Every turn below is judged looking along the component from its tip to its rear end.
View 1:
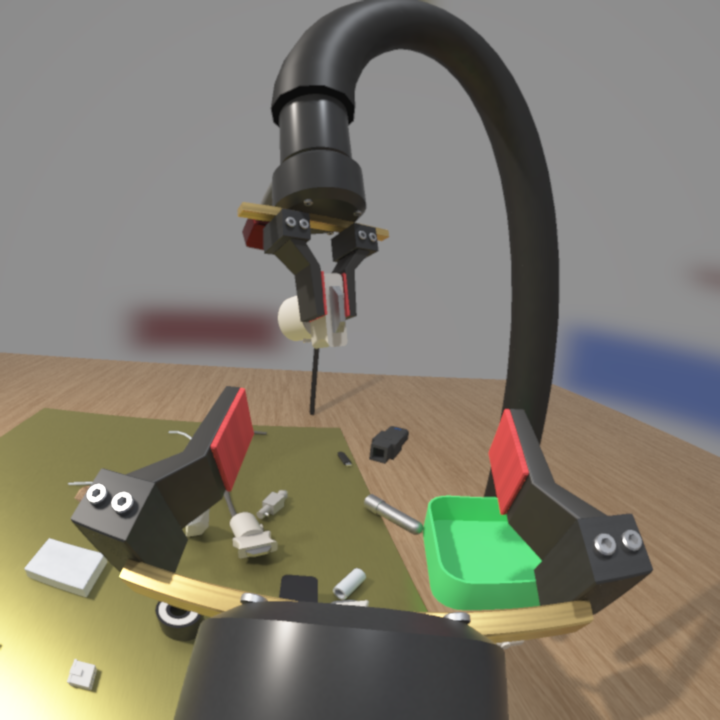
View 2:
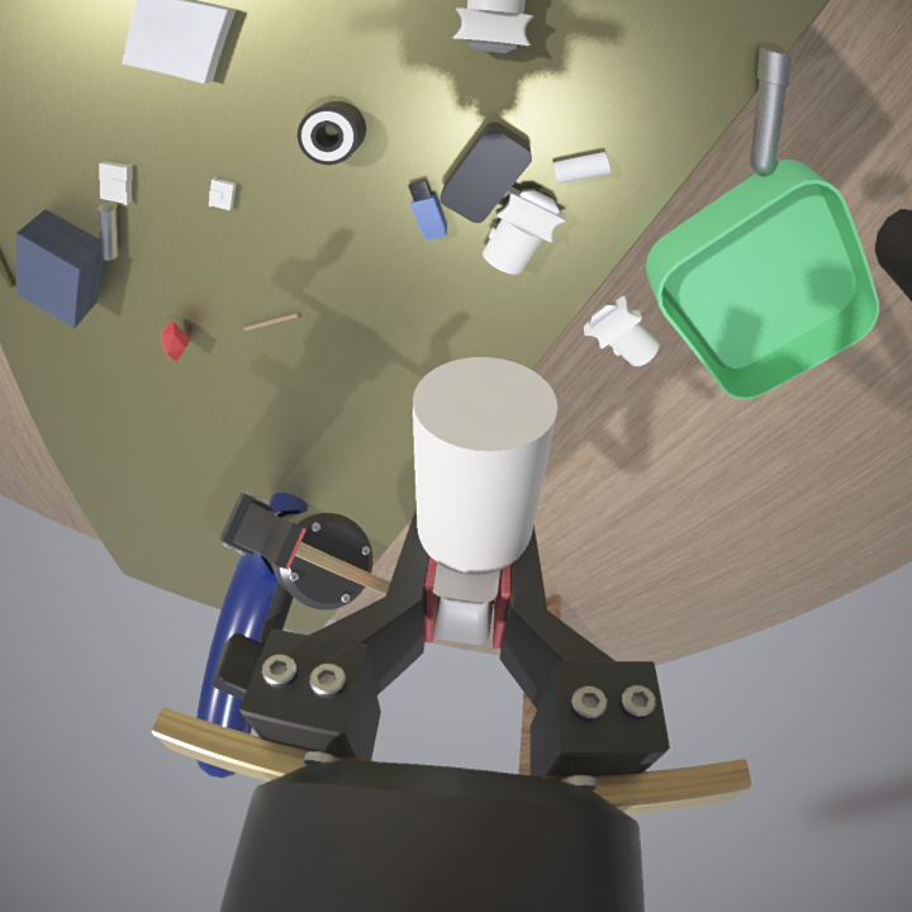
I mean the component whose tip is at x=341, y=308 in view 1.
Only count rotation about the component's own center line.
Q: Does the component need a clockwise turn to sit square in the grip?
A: yes
